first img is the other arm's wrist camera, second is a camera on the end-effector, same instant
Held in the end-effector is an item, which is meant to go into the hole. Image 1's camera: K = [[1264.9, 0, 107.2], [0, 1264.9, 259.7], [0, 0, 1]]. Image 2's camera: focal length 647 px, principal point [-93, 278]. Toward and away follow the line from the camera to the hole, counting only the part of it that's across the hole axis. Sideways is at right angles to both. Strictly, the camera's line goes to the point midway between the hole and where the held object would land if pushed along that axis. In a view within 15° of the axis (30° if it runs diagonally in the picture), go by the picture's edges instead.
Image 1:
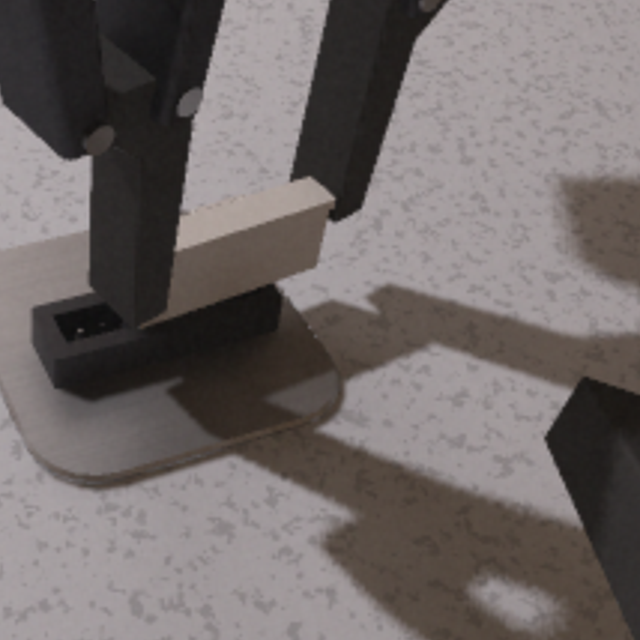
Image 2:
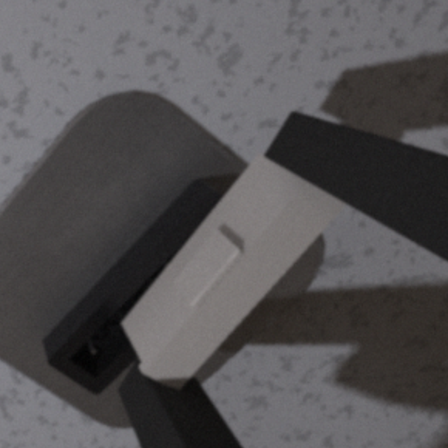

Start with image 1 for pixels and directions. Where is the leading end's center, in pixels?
[221, 286]
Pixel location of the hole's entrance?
[158, 303]
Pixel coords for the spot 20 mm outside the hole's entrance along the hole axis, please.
[167, 216]
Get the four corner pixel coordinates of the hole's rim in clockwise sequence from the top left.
[52, 315], [244, 267], [261, 292], [66, 343]
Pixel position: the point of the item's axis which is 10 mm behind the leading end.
[227, 244]
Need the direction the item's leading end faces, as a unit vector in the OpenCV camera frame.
[-0.05, 0.74, 0.67]
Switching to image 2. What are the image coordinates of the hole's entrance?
[150, 300]
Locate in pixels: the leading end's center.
[200, 251]
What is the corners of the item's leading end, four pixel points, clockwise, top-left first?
[258, 152], [289, 172], [150, 338], [120, 322]
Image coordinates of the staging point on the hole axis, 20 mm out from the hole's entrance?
[188, 360]
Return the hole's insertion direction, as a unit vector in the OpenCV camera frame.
[0.05, -0.43, 0.90]
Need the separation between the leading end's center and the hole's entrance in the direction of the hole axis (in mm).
0.3
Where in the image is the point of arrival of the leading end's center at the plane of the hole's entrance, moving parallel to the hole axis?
[199, 251]
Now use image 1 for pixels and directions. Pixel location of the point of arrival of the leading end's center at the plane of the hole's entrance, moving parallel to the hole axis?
[220, 287]
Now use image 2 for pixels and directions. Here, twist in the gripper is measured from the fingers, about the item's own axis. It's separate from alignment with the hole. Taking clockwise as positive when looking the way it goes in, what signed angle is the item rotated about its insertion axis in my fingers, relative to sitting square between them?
9°
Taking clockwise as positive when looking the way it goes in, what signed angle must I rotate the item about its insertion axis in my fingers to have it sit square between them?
-9°
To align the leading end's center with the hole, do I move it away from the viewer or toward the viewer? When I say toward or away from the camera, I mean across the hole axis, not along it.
Away
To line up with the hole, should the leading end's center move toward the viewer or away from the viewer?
Away
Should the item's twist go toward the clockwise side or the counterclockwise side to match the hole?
clockwise
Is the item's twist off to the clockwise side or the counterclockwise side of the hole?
counterclockwise
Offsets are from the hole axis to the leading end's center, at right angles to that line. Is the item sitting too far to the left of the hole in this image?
No
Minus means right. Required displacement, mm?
11.8 mm
